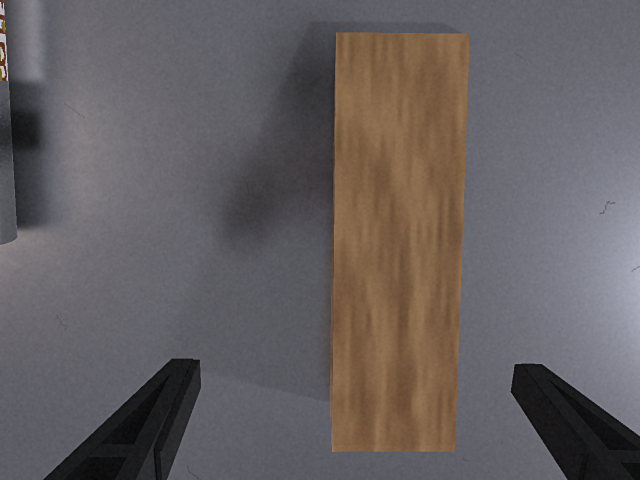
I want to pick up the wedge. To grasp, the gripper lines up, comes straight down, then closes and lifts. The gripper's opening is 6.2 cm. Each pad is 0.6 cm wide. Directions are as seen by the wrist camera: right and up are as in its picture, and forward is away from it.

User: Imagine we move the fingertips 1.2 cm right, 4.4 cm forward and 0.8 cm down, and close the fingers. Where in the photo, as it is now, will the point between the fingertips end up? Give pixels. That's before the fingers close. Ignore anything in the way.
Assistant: (388, 364)

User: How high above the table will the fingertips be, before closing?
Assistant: 0.7 cm

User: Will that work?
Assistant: Yes.
